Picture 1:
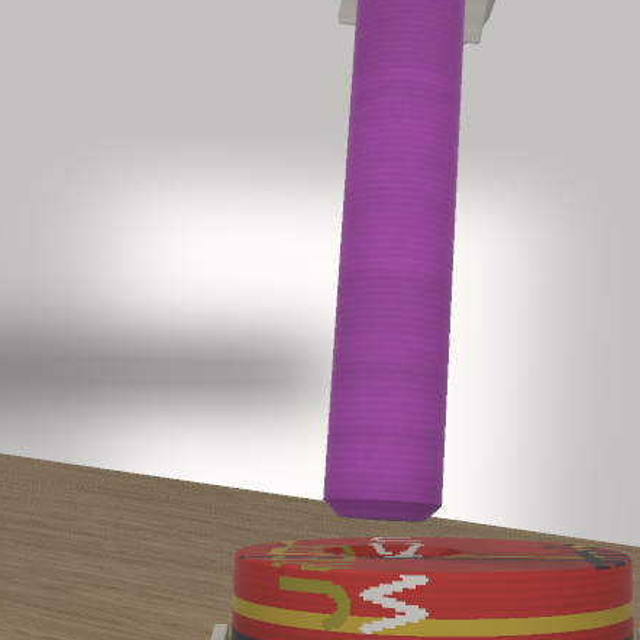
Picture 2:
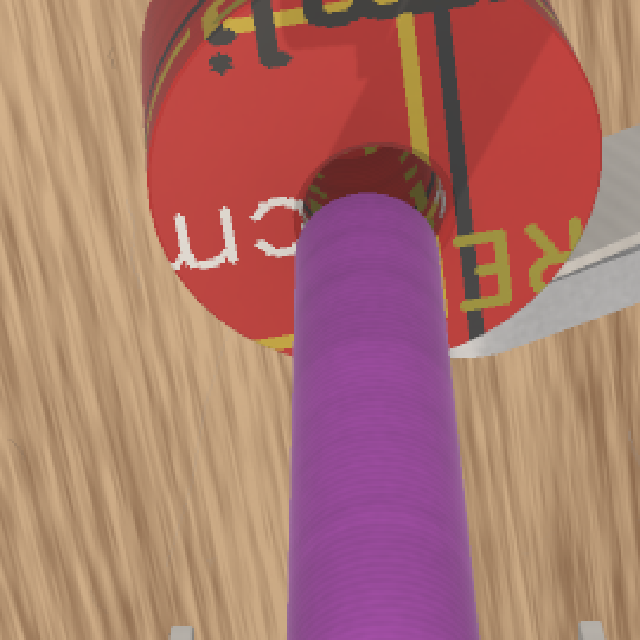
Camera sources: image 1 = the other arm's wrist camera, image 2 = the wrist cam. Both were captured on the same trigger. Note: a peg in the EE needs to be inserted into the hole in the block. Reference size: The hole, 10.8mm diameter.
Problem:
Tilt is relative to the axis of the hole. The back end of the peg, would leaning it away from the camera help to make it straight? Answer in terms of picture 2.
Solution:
Yes
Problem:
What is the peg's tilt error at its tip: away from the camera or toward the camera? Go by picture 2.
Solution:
The tip is off by 3° away from the camera.
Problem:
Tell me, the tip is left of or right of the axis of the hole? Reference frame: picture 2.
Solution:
left
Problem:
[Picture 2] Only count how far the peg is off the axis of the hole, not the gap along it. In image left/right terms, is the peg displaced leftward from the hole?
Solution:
Yes
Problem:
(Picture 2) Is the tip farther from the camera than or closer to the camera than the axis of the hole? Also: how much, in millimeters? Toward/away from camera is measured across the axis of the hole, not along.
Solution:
0.9 mm farther
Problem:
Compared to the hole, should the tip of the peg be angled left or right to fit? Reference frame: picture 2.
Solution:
Left.
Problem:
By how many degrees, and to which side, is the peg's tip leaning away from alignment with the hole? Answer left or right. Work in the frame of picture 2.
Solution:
5 degrees, right
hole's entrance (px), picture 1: (392, 551)
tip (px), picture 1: (381, 519)
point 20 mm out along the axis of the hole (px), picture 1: (395, 321)
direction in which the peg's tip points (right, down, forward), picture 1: [-0.05, 0.97, -0.24]
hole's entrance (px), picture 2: (375, 215)
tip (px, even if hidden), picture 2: (366, 247)
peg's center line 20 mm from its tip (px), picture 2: (372, 399)
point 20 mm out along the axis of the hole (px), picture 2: (413, 366)
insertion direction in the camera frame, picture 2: [-0.11, -0.42, 0.90]
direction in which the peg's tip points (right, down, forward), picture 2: [0.00, -0.39, 0.92]
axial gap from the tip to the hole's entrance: 2.7 mm
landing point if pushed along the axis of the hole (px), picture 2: (362, 229)
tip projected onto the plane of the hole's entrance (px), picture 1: (381, 549)
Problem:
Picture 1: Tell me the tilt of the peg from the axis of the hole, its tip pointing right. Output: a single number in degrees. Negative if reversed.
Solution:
-3
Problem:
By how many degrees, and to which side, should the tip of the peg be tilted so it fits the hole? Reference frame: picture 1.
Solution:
3° to the right
